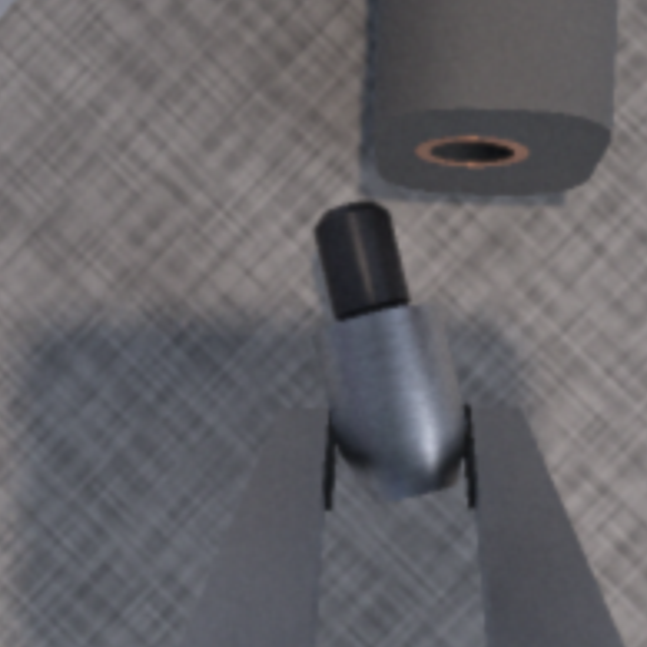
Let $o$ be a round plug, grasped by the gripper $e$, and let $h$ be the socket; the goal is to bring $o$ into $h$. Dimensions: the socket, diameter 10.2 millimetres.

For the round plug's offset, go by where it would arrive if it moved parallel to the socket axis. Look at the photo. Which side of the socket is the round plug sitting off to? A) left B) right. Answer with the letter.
A

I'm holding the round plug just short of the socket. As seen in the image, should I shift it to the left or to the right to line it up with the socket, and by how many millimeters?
To the right, 14.5 mm

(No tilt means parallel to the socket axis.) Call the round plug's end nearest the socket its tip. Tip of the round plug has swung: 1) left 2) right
1

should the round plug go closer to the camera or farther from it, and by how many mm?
closer to the camera, 4.0 mm
